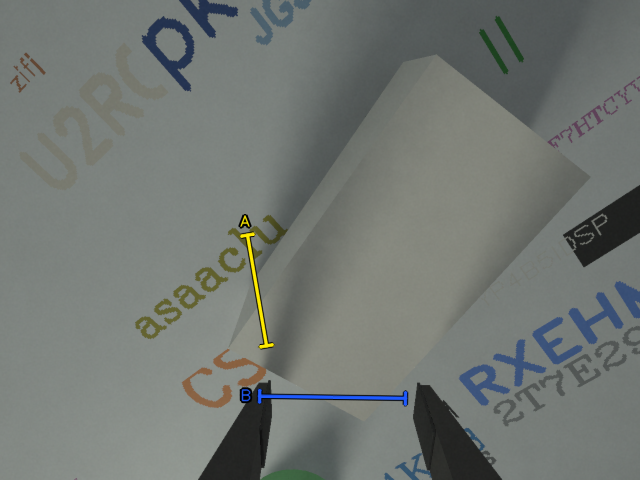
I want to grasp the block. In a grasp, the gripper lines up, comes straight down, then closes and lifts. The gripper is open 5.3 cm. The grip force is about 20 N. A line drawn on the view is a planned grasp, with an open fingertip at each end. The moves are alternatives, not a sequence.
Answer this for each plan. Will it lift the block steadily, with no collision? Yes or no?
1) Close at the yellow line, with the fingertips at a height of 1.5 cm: No
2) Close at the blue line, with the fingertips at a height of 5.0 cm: No
